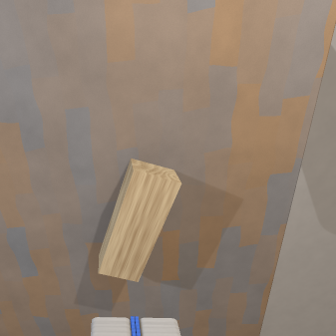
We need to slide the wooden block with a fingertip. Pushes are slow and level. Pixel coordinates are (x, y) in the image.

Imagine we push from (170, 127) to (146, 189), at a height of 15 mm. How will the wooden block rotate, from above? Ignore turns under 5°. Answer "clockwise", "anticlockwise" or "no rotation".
no rotation

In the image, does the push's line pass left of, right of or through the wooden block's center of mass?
Through it

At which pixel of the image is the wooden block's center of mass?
(134, 223)

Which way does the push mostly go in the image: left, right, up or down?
down
